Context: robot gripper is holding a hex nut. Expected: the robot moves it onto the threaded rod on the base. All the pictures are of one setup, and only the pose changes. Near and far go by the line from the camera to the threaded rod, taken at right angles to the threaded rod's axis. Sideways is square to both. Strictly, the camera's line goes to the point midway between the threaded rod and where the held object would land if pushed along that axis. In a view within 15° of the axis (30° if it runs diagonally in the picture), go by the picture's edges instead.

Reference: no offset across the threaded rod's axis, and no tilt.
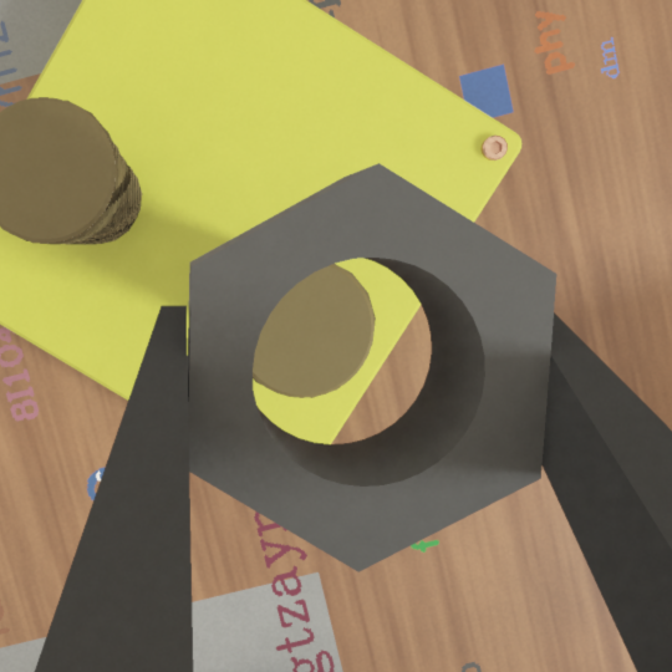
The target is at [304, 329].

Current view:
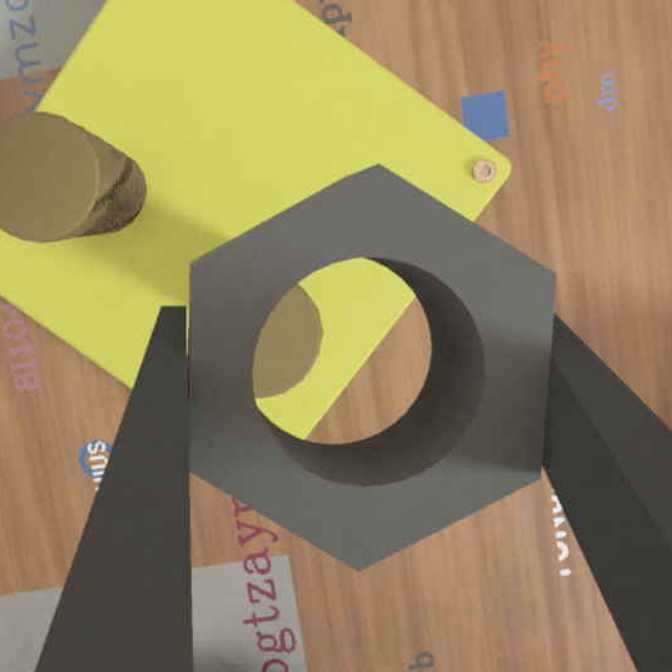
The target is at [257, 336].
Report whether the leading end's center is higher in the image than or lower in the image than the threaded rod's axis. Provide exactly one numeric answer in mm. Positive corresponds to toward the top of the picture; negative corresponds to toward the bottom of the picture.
3.6

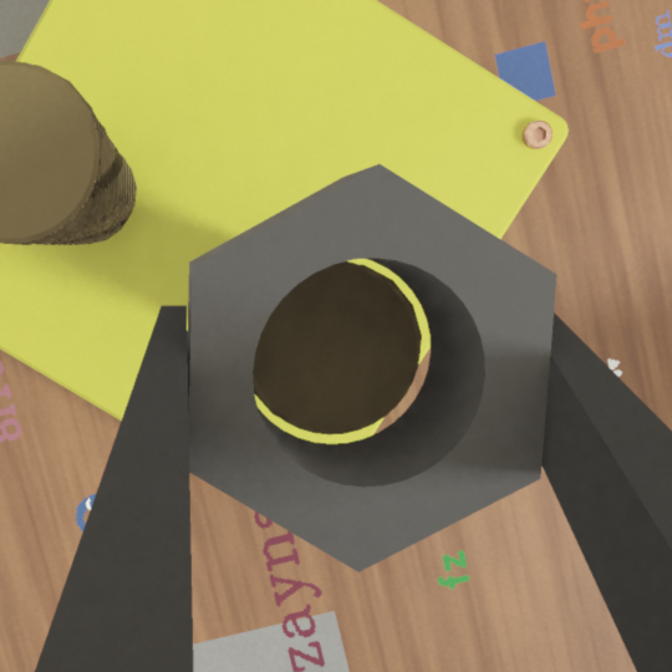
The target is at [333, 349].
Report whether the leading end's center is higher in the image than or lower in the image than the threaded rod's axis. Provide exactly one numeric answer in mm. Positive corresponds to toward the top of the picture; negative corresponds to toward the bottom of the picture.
0.0

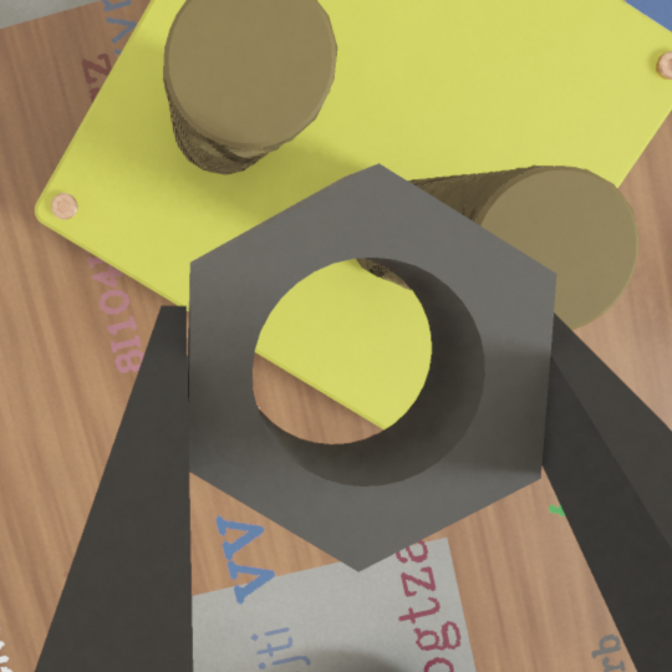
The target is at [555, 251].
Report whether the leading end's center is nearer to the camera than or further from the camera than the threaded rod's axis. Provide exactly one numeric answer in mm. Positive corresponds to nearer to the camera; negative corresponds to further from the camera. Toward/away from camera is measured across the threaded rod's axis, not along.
20.9

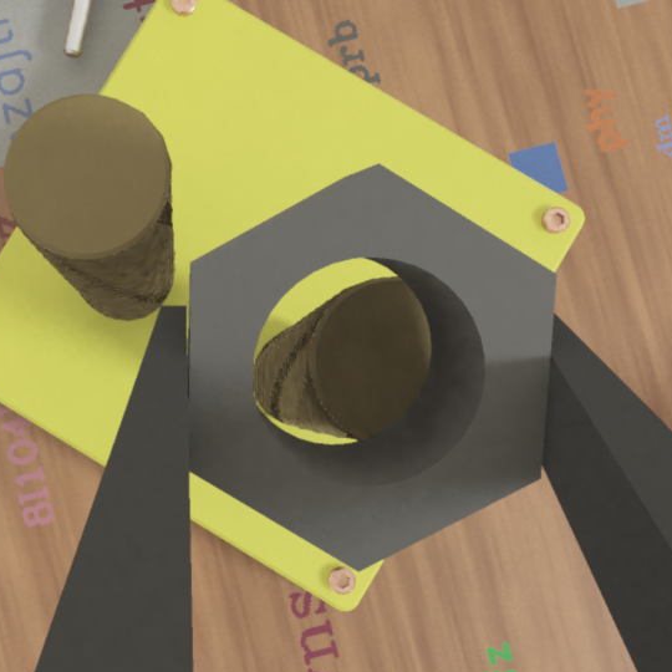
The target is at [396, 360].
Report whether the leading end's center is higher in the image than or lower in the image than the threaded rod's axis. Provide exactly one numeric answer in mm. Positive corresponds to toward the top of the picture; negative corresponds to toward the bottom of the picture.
0.9

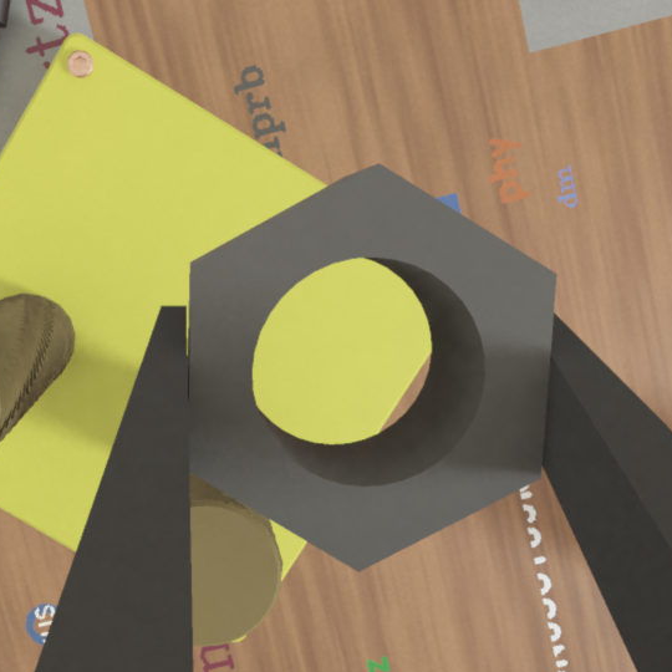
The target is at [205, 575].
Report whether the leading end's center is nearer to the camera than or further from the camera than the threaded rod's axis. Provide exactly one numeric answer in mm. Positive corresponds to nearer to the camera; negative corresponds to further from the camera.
23.1
